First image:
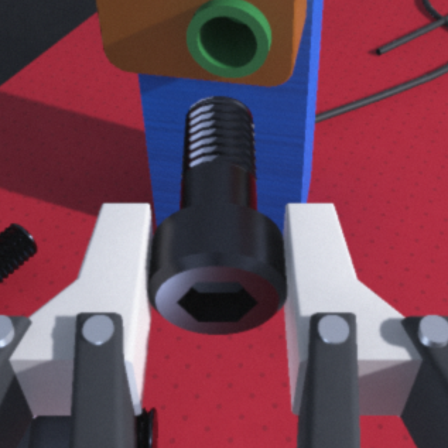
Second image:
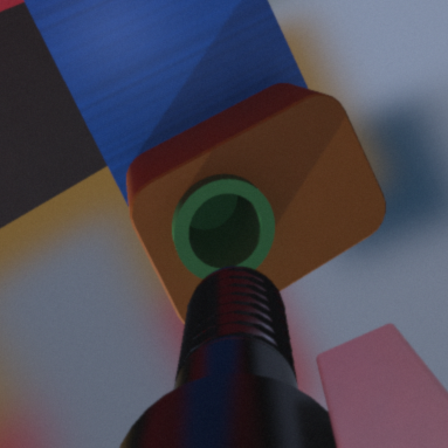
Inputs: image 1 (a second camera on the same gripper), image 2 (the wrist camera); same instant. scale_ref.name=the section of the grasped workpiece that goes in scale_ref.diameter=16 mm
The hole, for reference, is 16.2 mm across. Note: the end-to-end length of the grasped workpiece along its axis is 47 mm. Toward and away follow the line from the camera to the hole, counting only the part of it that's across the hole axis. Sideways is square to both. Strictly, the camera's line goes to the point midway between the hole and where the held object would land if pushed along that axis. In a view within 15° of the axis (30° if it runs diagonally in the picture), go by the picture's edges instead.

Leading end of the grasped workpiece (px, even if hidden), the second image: (236, 312)
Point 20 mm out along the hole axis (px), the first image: (209, 86)
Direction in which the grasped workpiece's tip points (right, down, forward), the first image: [0.00, -0.66, 0.75]
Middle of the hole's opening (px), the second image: (225, 230)
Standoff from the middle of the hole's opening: 31.9 mm
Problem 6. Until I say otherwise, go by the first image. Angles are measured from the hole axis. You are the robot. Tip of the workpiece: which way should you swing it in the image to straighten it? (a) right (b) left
a
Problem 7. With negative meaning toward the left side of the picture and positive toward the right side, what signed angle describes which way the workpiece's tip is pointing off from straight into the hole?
-12.7°
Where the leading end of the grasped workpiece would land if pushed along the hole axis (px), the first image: (245, 46)
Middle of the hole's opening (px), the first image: (227, 43)
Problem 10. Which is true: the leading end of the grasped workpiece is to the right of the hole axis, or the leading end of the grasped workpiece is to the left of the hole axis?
Right
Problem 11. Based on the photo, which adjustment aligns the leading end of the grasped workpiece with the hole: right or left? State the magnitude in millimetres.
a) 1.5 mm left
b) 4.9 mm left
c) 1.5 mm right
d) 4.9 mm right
b
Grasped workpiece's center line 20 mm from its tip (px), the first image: (218, 186)
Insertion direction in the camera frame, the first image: [0.21, -0.59, 0.78]
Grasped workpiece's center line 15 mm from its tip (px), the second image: (236, 371)
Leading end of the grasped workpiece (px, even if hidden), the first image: (219, 120)
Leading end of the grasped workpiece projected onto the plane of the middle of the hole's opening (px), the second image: (204, 239)
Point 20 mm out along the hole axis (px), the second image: (247, 269)
